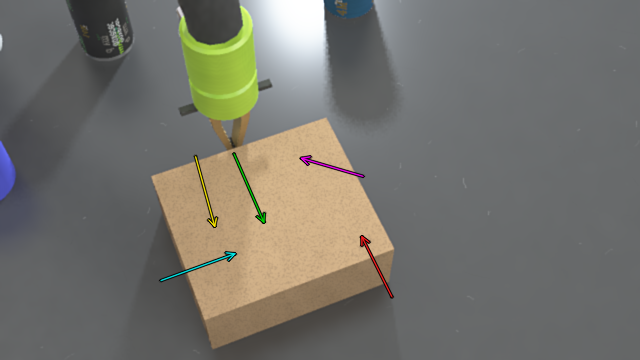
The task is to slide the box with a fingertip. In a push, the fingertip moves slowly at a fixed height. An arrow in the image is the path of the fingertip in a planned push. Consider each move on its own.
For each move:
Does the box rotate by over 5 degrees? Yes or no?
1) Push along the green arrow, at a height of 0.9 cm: No
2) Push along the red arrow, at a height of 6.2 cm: Yes
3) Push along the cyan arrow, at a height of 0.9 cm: No
